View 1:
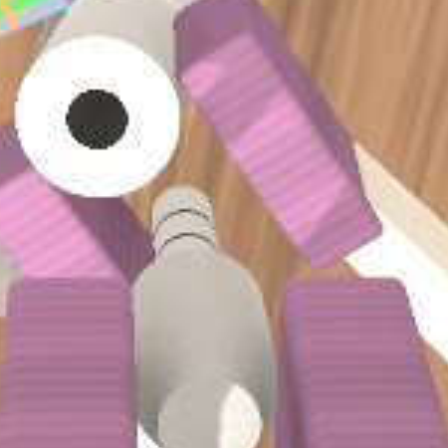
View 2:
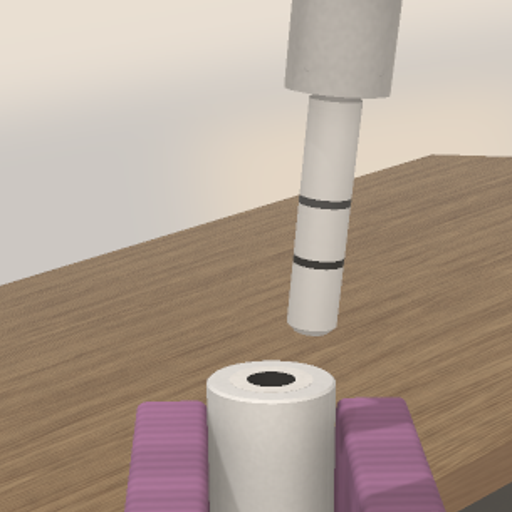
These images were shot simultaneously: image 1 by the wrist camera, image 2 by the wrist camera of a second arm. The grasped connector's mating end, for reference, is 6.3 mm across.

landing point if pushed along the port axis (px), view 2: (310, 406)
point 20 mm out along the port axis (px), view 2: (270, 239)
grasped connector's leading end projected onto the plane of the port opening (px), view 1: (188, 183)
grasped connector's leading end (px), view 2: (310, 330)
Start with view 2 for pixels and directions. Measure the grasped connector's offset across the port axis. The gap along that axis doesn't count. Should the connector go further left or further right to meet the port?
left
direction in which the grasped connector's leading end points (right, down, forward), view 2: [-0.07, 0.93, 0.36]
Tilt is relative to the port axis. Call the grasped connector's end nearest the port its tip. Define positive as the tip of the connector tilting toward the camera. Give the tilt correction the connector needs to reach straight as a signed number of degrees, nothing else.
3
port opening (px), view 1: (97, 119)
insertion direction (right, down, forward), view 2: [0.02, 0.95, 0.30]
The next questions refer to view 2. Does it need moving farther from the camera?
Yes.
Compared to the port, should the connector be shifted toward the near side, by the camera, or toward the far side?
Toward the far side, 11.2 mm.
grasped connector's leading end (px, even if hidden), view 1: (181, 211)
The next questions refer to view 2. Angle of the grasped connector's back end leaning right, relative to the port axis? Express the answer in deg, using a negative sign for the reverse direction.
5
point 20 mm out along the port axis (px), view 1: (74, 169)
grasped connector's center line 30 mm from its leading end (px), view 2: (336, 90)
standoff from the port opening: 10.4 mm
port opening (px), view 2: (271, 379)
